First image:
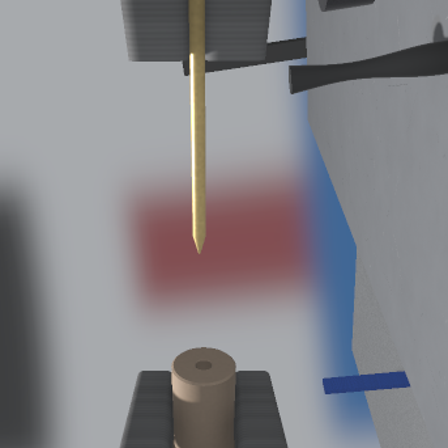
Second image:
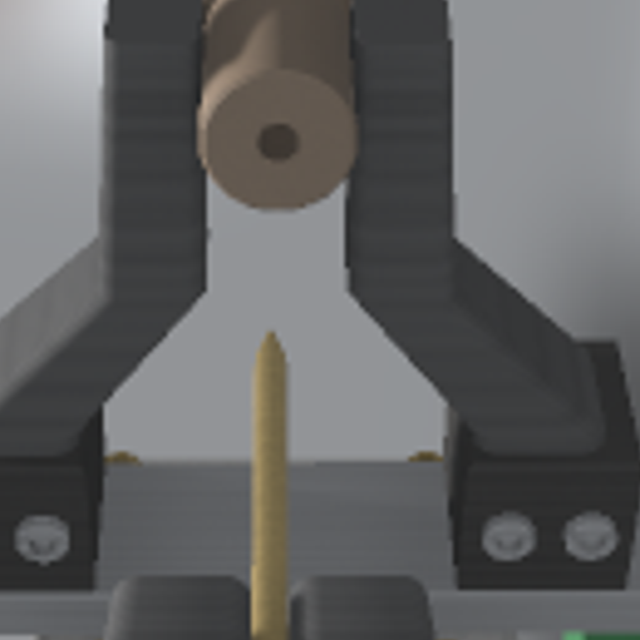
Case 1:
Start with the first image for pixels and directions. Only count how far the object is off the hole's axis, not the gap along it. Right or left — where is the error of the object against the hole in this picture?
Left
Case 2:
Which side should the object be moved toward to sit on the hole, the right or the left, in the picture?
right
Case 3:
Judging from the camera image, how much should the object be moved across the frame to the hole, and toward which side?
1 mm toward the right
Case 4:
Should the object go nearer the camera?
No
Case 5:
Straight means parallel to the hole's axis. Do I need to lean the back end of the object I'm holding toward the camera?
No.
